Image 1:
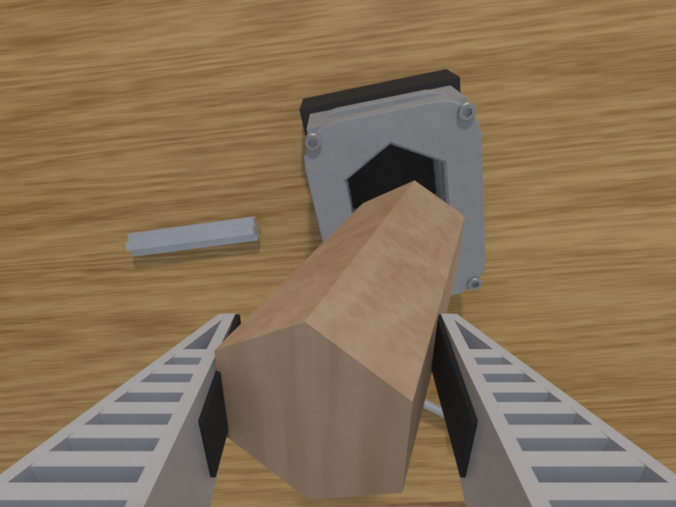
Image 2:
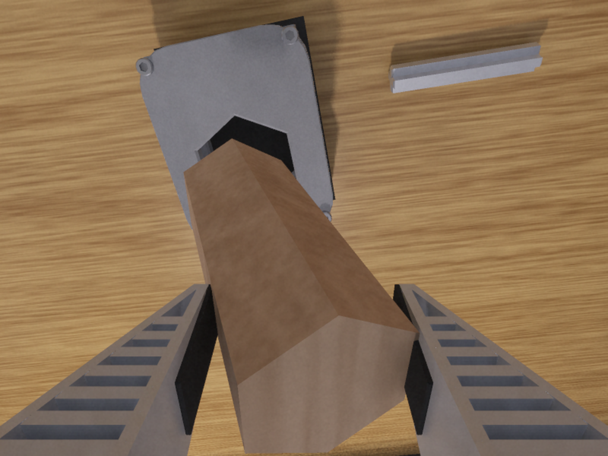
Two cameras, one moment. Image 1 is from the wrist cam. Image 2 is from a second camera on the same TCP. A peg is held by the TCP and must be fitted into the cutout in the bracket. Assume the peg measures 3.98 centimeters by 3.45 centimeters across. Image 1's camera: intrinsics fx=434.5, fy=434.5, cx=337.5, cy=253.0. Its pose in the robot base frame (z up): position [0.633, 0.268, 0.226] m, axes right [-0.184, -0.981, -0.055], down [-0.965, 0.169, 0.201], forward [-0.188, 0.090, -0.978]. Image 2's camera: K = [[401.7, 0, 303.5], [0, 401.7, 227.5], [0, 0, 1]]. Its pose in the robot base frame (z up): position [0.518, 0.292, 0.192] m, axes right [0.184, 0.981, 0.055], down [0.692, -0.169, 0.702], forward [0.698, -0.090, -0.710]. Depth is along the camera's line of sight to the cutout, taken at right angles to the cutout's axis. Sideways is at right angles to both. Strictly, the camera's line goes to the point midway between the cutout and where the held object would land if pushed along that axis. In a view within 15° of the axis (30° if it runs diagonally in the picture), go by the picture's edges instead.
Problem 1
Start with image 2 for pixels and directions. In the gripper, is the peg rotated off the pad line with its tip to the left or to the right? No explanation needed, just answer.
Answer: Left
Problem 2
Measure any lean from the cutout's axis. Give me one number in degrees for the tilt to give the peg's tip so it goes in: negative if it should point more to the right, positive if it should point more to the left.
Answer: -21°
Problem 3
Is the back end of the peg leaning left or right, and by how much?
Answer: Right, 21°
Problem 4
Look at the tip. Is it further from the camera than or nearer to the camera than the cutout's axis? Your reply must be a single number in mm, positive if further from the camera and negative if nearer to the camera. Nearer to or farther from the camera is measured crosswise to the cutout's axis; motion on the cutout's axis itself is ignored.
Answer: -1
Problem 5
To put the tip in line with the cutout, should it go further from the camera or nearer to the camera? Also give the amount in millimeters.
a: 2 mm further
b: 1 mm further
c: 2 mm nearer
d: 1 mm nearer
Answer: b
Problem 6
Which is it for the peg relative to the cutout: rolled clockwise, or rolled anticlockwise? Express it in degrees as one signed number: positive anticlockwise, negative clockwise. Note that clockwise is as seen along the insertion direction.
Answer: -11
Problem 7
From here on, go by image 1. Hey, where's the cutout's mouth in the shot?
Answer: (397, 198)
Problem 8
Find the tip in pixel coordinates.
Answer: (409, 237)
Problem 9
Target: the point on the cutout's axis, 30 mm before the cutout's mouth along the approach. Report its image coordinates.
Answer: (408, 232)
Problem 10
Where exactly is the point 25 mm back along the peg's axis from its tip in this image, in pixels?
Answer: (392, 266)
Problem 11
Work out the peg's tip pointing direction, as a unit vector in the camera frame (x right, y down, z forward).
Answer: [0.34, -0.39, 0.86]
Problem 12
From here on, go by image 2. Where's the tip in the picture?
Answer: (236, 191)
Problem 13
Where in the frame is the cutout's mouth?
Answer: (248, 167)
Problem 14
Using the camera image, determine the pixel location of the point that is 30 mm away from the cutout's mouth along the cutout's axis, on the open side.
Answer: (237, 193)
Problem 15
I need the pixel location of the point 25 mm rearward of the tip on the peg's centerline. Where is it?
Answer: (252, 225)
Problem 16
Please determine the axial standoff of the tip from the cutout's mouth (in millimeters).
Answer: 31
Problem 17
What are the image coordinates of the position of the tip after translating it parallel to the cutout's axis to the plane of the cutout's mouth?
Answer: (247, 165)
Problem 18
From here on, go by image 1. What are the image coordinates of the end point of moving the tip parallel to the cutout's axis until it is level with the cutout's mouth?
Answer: (398, 201)
